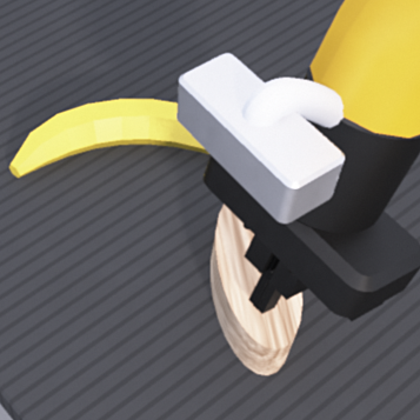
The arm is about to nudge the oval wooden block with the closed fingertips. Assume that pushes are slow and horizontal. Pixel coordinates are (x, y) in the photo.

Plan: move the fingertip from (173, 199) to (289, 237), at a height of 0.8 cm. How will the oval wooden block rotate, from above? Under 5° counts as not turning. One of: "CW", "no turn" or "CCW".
CW
